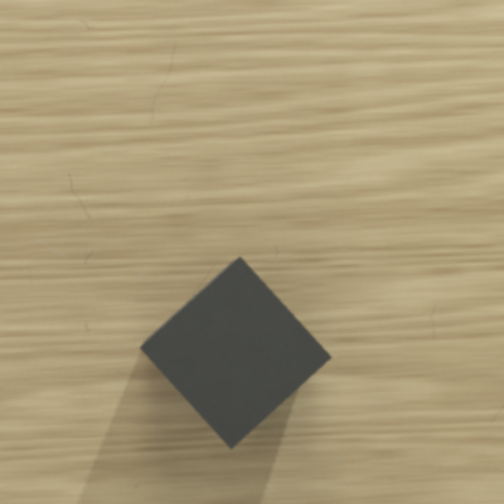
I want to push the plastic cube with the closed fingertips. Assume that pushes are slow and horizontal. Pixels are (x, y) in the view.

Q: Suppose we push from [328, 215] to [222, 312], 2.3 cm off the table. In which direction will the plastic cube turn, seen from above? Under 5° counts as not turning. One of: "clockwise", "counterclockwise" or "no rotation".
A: counterclockwise
